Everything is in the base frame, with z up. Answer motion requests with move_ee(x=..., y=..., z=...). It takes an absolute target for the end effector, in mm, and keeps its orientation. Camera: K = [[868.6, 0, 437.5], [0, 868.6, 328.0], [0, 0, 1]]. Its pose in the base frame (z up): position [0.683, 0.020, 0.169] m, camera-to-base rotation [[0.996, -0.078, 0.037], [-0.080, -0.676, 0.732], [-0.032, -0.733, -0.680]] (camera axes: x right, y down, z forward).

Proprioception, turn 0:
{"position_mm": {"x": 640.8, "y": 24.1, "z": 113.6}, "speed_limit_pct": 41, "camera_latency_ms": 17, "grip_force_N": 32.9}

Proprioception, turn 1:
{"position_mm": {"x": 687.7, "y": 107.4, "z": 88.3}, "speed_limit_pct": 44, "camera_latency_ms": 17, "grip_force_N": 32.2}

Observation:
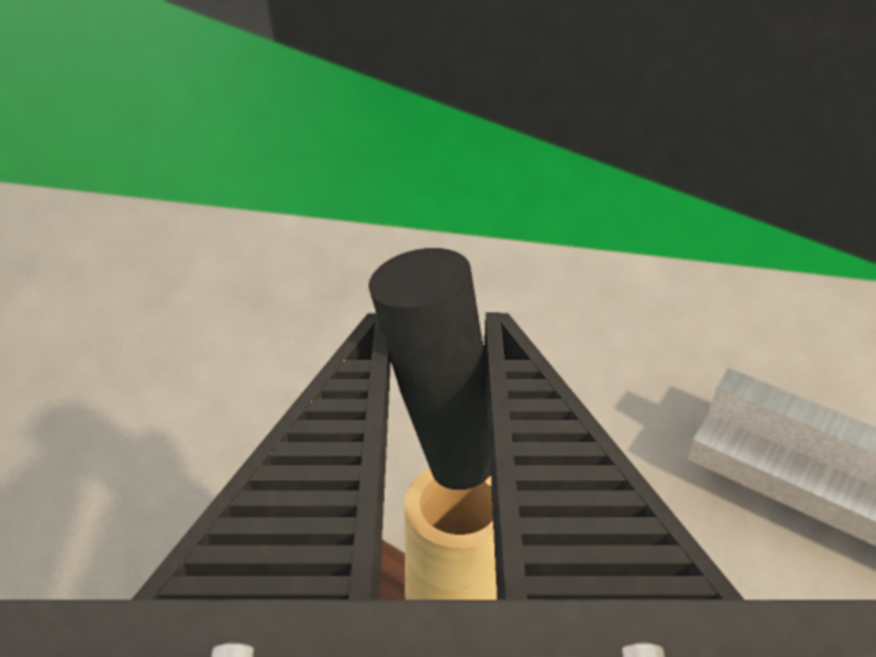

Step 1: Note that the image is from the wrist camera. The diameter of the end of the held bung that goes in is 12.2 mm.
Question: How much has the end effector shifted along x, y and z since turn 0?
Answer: {"x": 46.9, "y": 83.3, "z": -25.3}

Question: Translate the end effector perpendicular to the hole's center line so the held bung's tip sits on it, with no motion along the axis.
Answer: move_ee(x=687.9, y=111.6, z=88.0)
